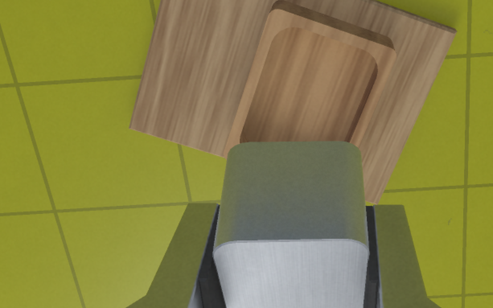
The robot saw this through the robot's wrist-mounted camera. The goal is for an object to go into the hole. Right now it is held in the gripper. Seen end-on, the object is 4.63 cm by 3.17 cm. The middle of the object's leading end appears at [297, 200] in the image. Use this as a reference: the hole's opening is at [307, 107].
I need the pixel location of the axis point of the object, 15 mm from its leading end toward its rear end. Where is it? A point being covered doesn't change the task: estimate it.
[295, 252]

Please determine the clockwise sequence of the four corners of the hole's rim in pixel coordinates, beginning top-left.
[278, 20], [385, 57], [332, 184], [234, 154]

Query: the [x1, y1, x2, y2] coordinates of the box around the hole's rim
[234, 20, 385, 184]

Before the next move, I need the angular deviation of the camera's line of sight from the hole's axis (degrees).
24

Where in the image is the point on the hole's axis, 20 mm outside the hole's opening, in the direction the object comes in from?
[304, 134]

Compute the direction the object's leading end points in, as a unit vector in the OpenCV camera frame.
[-0.03, -0.67, 0.74]

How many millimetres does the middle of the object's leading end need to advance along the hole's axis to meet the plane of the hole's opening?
48.2 mm

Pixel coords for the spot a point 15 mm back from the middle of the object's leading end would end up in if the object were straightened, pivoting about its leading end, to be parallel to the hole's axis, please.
[293, 237]

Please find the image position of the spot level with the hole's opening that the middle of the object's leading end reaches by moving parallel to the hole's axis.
[305, 120]

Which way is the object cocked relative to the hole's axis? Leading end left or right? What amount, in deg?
4° left

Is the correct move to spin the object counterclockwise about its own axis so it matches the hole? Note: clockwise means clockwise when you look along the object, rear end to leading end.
No

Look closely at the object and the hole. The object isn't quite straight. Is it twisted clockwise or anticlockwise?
anticlockwise

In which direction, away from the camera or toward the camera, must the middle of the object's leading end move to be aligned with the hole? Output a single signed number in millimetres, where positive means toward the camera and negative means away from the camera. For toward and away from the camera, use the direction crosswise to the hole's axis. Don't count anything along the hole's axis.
4.8

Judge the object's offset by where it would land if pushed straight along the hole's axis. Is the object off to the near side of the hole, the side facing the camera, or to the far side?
far

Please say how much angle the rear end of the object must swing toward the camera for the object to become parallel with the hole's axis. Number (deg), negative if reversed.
20

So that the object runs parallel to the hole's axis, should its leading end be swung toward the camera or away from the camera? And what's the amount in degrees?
20° away

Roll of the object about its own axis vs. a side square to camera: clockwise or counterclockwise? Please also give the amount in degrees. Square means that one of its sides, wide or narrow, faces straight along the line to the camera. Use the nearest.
3° counterclockwise
